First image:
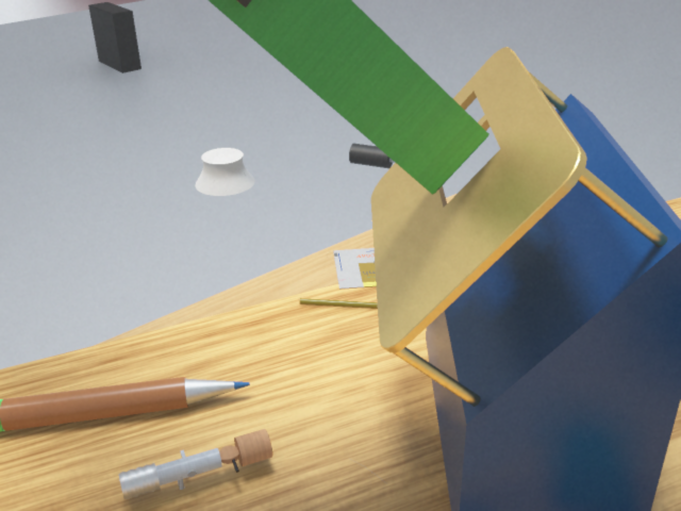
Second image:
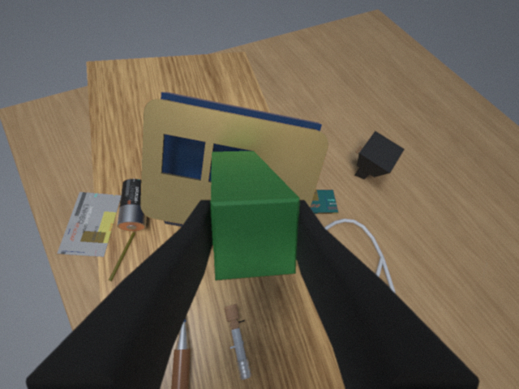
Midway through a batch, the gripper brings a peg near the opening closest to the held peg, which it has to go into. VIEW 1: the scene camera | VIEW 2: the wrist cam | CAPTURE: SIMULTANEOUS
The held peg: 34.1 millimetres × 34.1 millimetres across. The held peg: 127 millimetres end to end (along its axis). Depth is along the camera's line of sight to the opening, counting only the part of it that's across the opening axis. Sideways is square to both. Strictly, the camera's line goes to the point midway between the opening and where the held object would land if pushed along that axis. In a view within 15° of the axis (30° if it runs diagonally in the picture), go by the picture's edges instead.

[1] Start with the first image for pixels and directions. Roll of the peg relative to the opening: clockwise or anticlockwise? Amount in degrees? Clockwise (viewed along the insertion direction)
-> Anticlockwise, 11 degrees
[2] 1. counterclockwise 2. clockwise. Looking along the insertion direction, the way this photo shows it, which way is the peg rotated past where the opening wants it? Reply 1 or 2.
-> 1
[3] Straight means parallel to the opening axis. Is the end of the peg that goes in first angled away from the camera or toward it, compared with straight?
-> away
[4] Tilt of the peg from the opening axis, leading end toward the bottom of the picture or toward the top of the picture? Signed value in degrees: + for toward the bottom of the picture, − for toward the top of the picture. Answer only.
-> 4
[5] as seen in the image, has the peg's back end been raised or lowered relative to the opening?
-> it's been raised.
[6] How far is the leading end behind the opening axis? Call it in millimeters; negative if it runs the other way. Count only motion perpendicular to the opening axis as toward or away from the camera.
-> -3.1
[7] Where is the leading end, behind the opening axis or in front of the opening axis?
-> In front
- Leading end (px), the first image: (448, 152)
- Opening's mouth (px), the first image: (465, 162)
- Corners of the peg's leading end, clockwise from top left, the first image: (460, 115), (488, 137), (435, 193), (412, 167)
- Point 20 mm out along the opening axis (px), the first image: (432, 136)
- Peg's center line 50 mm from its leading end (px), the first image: (369, 80)
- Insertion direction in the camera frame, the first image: [0.78, 0.54, 0.31]
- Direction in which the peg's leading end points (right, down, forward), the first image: [0.71, 0.53, 0.45]
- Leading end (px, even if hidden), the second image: (233, 171)
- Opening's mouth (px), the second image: (230, 167)
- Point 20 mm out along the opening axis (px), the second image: (228, 173)
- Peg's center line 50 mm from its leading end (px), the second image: (239, 188)
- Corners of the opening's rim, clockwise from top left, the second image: (213, 143), (254, 151), (247, 189), (208, 182)
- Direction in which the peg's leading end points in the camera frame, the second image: [-0.14, -0.32, 0.94]
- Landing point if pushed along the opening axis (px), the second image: (234, 168)
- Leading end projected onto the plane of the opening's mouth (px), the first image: (465, 166)
